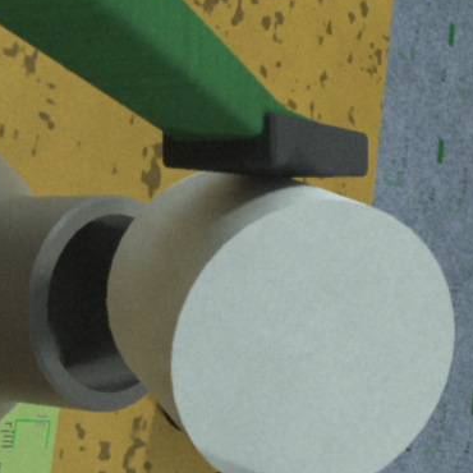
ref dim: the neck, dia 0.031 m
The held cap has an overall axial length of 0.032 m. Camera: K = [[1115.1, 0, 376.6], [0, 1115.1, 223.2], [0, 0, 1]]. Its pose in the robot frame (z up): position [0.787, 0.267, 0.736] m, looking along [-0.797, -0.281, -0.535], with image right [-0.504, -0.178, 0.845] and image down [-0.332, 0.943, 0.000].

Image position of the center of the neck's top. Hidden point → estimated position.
[116, 303]
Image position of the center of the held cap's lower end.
[232, 290]
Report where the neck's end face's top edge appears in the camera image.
[123, 199]
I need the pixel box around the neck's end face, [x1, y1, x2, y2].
[34, 199, 187, 408]
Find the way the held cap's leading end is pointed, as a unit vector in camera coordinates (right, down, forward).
[-0.43, -0.17, 0.89]
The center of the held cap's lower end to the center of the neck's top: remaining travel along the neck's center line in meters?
0.0169 m
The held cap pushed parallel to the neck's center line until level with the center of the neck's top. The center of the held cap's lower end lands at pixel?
[143, 286]
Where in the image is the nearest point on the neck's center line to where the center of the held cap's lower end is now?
[207, 307]
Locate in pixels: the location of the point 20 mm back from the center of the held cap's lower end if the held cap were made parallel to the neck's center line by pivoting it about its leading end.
[352, 295]
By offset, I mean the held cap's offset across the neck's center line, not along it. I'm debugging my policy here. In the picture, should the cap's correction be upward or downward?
Downward
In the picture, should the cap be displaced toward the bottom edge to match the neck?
Yes
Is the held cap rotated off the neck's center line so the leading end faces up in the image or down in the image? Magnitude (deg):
Up, 12°
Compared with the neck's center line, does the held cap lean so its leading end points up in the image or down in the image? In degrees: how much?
Up, 12°
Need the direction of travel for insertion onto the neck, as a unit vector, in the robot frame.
[0.00, 0.00, -1.00]
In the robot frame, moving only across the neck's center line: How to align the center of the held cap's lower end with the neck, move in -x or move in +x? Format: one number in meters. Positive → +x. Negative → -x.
0.0043
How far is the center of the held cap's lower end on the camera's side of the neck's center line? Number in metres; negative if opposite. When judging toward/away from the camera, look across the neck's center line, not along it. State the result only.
-0.0051
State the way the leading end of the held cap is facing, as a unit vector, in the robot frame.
[-0.43, -0.33, -0.84]
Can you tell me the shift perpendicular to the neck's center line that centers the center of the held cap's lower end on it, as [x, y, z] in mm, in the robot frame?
[4.3, 3.7, 0.0]
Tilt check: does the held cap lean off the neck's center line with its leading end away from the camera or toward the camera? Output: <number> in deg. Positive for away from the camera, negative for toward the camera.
31
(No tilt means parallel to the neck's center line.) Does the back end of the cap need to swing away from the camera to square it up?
Yes
